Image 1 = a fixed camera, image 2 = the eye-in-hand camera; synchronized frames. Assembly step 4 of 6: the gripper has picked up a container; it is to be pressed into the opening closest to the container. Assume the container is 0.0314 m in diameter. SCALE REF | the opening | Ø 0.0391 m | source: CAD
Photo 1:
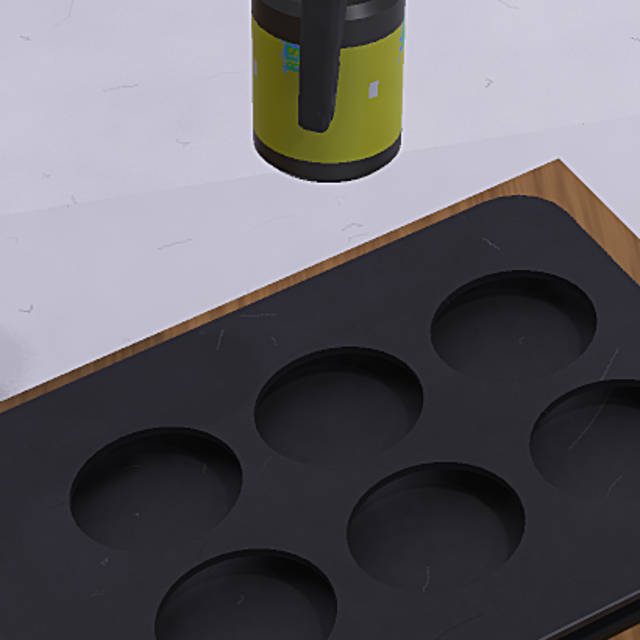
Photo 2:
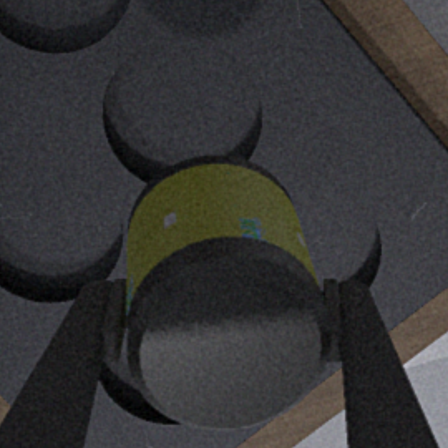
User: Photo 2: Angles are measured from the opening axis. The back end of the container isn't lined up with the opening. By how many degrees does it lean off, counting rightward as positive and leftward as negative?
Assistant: +9.1°
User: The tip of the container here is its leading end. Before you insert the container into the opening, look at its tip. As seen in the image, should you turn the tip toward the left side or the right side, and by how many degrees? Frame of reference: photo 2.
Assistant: The right side, 9.1 degrees
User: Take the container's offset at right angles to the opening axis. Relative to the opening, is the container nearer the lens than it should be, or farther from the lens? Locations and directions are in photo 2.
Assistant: Farther
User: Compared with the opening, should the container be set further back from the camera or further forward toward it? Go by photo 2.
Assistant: Further forward
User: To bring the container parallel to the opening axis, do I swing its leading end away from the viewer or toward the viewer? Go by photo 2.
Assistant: Away
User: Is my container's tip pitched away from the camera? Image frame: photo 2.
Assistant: No.
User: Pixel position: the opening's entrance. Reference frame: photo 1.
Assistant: (338,404)
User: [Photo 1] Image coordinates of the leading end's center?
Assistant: (327,147)
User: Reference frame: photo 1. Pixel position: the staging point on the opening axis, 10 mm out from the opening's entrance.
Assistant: (332,372)
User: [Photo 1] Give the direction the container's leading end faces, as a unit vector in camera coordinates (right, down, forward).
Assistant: [-0.06, 0.76, 0.65]
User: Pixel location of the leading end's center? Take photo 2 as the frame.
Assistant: (212,227)
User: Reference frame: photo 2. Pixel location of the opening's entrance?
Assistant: (182,116)
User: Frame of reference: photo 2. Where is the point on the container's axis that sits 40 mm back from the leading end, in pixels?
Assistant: (230,349)
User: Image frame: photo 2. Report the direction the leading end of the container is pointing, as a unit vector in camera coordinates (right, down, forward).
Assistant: [-0.13, -0.39, 0.91]
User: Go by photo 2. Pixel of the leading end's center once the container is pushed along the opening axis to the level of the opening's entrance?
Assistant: (229,132)
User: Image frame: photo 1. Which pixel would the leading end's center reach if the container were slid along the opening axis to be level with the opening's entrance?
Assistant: (366,371)
